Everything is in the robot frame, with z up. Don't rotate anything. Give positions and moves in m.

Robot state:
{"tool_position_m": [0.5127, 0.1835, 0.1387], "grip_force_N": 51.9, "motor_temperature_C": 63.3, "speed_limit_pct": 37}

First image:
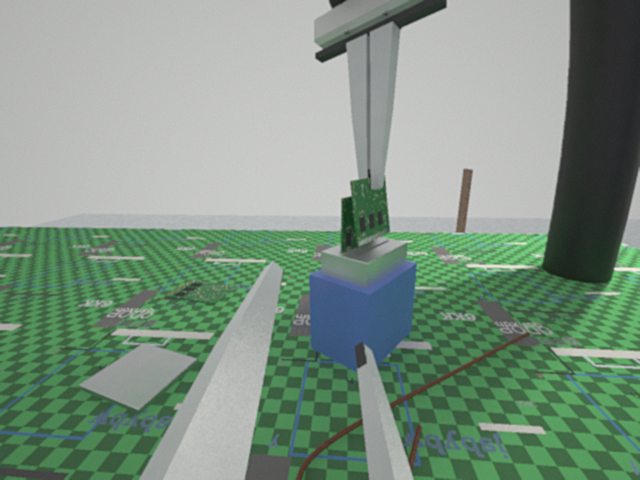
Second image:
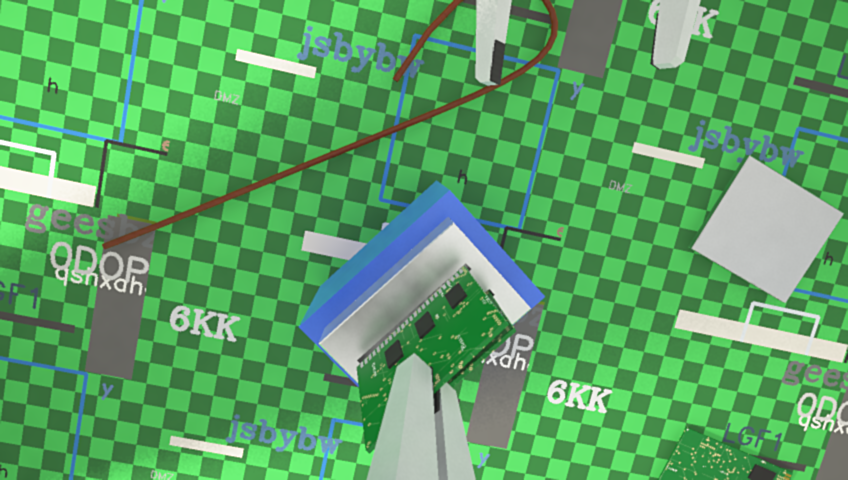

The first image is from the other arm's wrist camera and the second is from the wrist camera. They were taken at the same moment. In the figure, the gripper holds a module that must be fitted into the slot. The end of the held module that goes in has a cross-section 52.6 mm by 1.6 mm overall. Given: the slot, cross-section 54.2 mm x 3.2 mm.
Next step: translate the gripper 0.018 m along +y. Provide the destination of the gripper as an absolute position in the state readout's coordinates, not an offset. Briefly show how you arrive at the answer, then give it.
Now at [0.5127, 0.1835, 0.1387]
Move by [0.0000, 0.0180, 0.0000]
x: 0.5127 + 0.0000 = 0.5127
y: 0.1835 + 0.0180 = 0.2015
z: 0.1387 + 0.0000 = 0.1387
=> [0.5127, 0.2015, 0.1387]
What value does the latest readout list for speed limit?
37%
